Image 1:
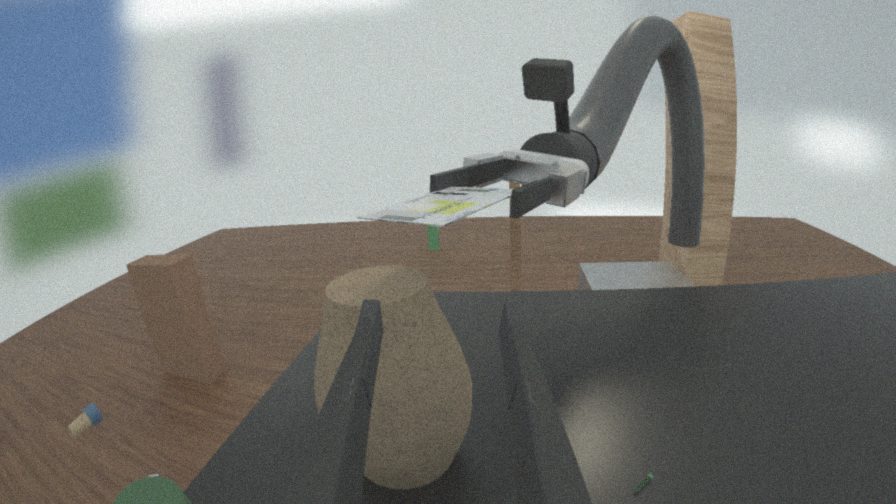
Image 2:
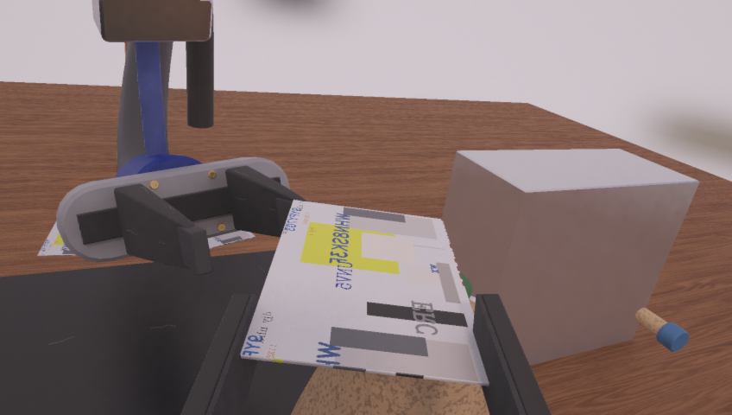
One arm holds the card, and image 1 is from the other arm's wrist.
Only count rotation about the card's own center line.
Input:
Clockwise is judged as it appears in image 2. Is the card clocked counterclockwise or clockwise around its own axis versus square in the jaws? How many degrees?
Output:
8 deg clockwise
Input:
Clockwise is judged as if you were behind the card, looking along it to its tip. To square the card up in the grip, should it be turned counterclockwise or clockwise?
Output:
Counterclockwise
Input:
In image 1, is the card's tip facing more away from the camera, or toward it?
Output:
Toward
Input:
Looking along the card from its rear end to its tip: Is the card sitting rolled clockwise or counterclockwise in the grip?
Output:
Clockwise
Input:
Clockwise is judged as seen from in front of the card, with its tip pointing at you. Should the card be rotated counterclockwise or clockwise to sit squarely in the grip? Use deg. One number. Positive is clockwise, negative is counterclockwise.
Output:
8
